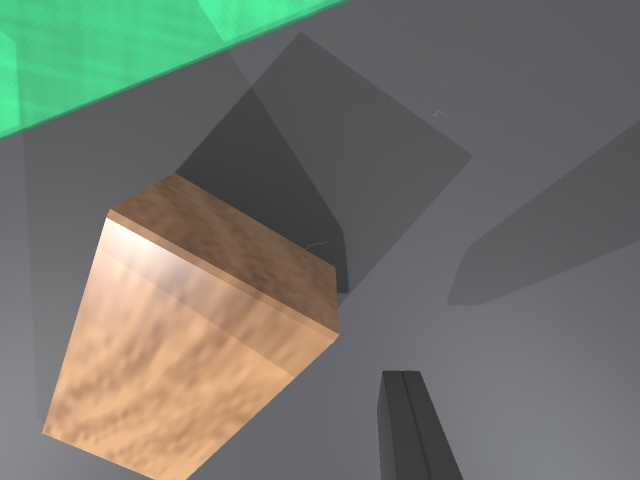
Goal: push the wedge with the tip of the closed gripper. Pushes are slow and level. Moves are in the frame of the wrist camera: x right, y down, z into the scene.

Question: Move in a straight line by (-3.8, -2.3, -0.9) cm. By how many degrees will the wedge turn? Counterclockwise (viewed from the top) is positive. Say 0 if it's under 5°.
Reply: 20

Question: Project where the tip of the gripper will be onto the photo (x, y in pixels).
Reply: (245, 306)

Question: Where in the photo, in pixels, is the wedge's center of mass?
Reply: (185, 344)
